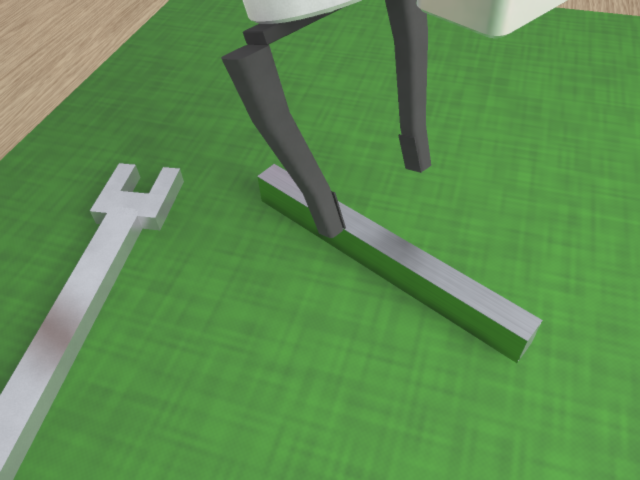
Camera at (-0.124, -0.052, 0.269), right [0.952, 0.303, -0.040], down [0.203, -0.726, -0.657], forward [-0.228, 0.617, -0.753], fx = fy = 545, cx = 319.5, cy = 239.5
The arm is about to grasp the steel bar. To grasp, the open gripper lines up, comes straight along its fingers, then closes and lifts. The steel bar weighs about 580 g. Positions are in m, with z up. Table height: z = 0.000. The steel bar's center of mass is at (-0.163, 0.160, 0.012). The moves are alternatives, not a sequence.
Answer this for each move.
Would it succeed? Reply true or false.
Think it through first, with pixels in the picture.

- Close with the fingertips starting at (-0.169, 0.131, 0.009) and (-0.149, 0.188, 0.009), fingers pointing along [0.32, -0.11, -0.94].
Open fingertips: (359, 289) and (413, 226)
Their height above the table: 0.009 m
Way in: clear.
The fingers overlap it by 0.017 m from their tips.
Width at the pads: 0.017 m
Once gripped, the pads press on it head-on.
Weight: about 580 g
Center of mass: (381, 251)
The pads can hold that.
Answer: true

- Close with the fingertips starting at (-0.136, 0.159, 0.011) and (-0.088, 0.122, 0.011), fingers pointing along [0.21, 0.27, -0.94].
Open fingertips: (424, 263) and (501, 334)
Their height above the table: 0.011 m
Way in: a finger hits the steel bar at (408, 255).
Answer: false

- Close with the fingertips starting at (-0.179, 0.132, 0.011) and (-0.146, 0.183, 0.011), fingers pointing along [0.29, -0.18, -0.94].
Open fingertips: (344, 282) and (416, 231)
Their height above the table: 0.011 m
Way in: clear.
The fingers overlap it by 0.015 m from their tips.
Width at the pads: 0.018 m
Once gripped, the pads press on it about 10° from head-on.
Weight: about 580 g
Center of mass: (381, 251)
The pads can hold that.
Answer: true
